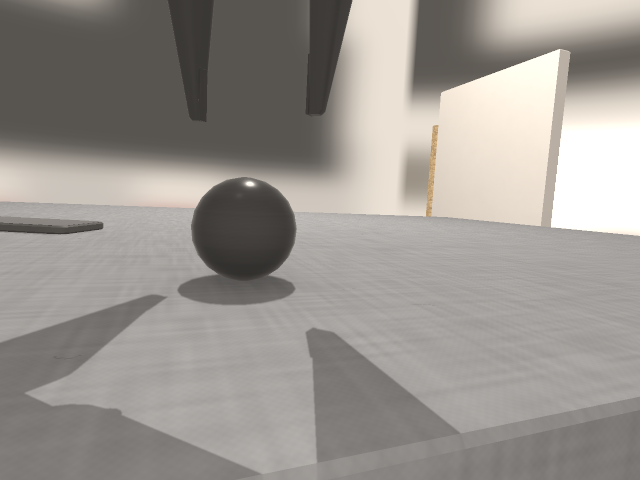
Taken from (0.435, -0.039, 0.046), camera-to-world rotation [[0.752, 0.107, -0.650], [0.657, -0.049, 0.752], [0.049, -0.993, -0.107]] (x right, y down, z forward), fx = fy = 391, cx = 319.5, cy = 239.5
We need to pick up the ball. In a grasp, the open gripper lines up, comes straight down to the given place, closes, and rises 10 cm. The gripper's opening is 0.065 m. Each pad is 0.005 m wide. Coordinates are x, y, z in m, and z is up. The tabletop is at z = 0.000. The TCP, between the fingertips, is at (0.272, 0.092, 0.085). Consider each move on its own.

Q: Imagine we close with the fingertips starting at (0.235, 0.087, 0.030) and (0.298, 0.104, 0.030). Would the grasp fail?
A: No.

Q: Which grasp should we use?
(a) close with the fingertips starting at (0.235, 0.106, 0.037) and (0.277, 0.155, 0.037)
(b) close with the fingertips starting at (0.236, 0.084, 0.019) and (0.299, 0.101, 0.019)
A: (b)

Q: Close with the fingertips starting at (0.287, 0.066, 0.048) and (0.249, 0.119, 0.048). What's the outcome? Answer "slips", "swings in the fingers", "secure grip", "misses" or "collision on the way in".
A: slips

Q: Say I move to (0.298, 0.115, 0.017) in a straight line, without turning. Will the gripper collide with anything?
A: Yes

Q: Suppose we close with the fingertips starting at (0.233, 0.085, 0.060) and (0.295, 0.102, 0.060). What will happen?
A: The fingers miss it, and close on air.

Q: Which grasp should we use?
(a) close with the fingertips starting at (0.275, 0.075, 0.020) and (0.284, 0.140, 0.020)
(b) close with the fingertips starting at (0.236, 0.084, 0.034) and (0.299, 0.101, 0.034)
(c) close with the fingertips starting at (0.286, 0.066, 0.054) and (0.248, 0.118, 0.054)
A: (b)

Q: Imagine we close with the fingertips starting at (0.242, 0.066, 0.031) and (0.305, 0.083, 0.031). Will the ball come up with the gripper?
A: No.

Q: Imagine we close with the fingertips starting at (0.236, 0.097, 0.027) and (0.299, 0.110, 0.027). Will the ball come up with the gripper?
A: Yes.

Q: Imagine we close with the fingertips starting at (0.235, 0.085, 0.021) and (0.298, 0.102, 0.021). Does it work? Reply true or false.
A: true
